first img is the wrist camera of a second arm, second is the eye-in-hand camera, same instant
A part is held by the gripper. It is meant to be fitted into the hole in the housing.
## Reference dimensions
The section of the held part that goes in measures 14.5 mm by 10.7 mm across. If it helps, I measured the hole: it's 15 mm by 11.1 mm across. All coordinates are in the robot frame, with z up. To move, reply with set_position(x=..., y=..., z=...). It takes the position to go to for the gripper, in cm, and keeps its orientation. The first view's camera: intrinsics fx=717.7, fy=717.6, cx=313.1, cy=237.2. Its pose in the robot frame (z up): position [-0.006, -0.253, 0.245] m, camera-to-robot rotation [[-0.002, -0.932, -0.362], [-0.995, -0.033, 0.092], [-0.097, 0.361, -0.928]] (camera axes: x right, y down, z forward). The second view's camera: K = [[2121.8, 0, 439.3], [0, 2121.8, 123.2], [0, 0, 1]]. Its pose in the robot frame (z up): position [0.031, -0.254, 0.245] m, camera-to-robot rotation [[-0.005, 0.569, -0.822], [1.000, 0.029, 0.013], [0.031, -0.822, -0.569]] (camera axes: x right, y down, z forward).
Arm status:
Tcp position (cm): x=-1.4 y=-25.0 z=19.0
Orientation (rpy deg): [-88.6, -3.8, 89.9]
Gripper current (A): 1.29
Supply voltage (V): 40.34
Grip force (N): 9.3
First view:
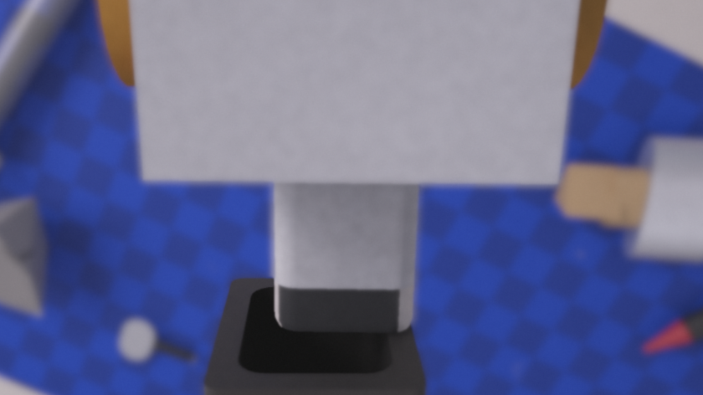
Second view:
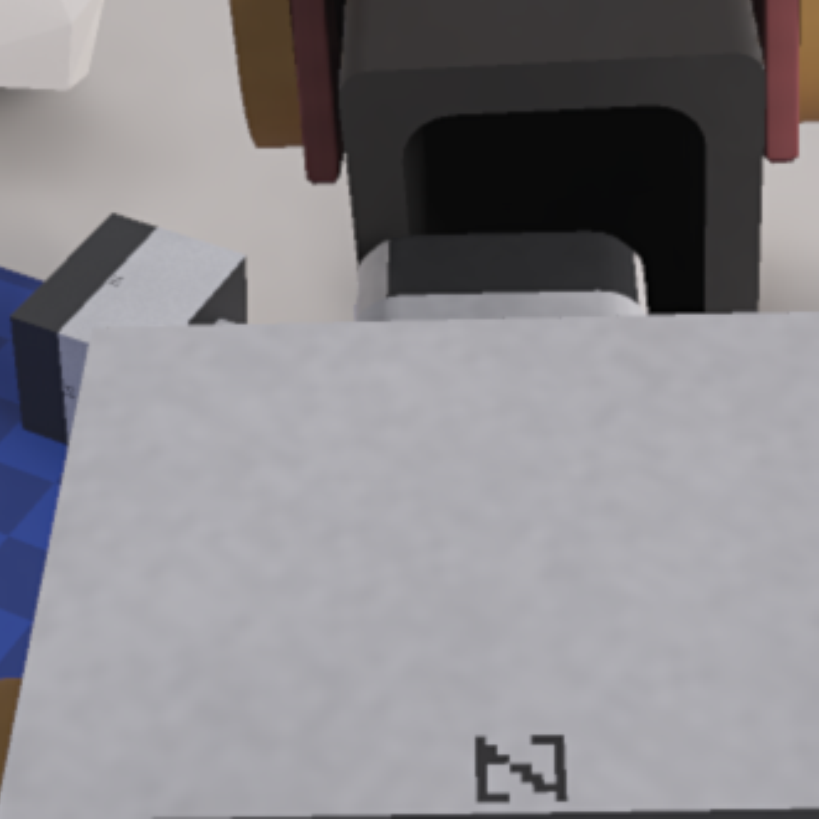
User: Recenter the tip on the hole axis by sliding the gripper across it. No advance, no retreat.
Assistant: set_position(x=-1.4, y=-24.8, z=19.5)
